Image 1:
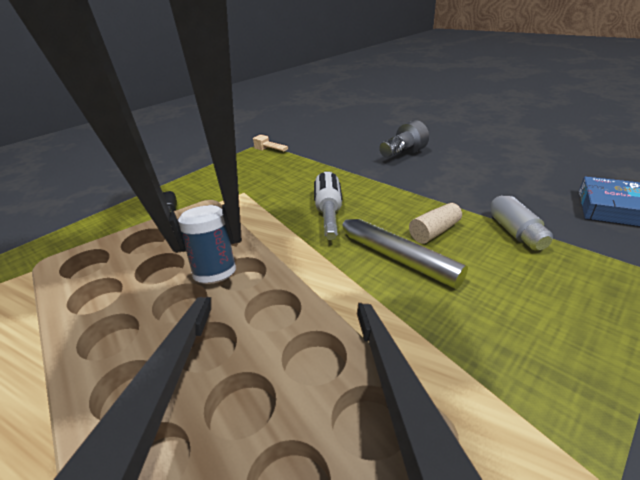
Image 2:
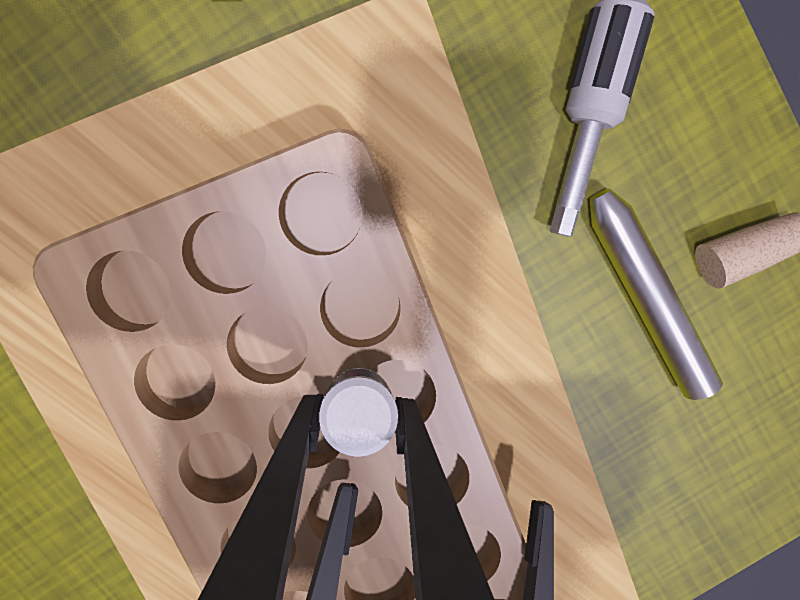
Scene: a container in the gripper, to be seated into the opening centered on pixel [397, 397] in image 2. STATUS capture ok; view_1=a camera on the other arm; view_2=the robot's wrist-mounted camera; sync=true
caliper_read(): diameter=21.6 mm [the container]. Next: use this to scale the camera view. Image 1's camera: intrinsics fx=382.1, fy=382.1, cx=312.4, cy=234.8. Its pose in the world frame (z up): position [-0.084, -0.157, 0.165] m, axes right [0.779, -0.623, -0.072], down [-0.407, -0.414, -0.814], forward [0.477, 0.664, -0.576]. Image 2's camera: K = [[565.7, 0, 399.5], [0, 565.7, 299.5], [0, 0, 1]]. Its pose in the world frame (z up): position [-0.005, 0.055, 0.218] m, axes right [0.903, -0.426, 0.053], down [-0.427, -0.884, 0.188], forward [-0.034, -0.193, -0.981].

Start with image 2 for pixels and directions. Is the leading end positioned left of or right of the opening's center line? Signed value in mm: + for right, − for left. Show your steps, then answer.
Leading end at (358, 400), opening at (397, 397)
Gap along the axis ≈ 2.1 mm
Pushed straight in, it lands at (358, 397)
Its miss has a component of 38.6 px left
Scale that way ≈ 2.98 px/mm
Offset = 38.6 / 2.98 = 13.0 mm
So: -13.0
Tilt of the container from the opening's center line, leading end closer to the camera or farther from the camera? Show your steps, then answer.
If it were straight, the container would be seen about 21° from end-on
It's seen about 8° from end-on
Its rear end leans 21 - 8 = 13° closer to the camera, so its leading end points farther from the camera
So: farther
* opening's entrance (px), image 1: (241, 273)
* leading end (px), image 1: (215, 275)
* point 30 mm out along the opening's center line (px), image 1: (229, 225)
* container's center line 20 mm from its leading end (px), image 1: (207, 239)
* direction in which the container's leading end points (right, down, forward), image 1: [0.10, 0.92, 0.38]
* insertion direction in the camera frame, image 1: [0.07, 0.81, 0.58]
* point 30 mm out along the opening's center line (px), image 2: (402, 434)
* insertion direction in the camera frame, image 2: [-0.05, -0.19, 0.98]
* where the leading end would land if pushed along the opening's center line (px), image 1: (216, 278)
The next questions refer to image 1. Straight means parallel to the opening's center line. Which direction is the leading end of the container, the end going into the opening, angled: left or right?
left
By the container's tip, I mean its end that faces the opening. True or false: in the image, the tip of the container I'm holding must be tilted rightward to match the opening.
True
